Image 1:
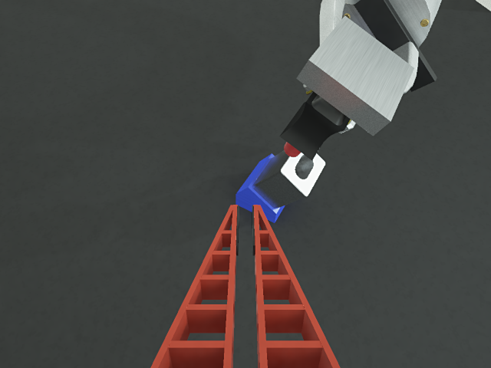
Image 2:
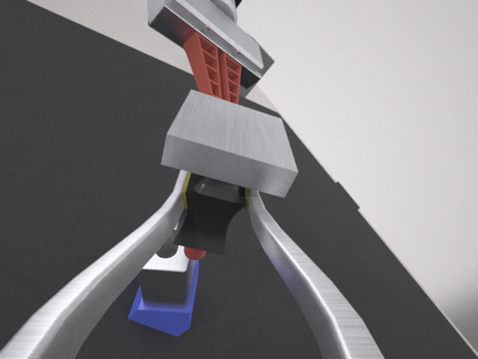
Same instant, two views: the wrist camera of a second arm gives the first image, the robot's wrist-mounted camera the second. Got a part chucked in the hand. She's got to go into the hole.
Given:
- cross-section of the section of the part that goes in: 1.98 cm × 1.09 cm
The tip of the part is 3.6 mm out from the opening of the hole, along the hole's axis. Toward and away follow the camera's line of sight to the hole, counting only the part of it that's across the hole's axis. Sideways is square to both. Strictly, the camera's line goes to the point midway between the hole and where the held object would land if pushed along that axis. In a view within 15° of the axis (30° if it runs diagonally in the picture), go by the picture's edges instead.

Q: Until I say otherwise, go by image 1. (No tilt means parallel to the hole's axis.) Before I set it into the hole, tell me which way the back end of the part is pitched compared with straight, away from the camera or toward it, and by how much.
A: Toward the camera by 5°

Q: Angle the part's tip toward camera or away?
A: toward

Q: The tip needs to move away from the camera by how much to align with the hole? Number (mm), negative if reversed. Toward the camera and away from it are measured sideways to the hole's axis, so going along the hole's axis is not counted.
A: 2.2

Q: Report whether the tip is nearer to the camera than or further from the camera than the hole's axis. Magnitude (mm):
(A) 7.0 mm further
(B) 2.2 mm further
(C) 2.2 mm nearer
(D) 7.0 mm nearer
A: C

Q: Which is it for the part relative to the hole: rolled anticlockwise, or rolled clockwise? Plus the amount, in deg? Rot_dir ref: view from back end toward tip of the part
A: 0°

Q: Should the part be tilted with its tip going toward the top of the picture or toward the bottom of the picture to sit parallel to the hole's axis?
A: up

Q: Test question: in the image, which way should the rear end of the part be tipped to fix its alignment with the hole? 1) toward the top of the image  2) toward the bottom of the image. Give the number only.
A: 2

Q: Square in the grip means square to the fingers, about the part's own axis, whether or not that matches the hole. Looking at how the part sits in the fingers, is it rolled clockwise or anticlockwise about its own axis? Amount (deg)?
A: 0°

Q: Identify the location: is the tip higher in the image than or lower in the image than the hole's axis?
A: higher

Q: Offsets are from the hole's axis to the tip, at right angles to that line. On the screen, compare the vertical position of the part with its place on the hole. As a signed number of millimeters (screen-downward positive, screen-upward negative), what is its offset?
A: -14.7 mm
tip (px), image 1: (294,145)
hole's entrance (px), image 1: (304,166)
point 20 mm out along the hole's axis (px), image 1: (326,155)
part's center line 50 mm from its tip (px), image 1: (340,93)
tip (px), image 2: (195,245)
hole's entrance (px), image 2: (168,243)
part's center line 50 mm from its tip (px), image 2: (221,167)
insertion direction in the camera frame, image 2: [-0.11, 0.81, 0.57]
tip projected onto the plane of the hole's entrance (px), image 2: (195,249)
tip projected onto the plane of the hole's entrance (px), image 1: (290,148)
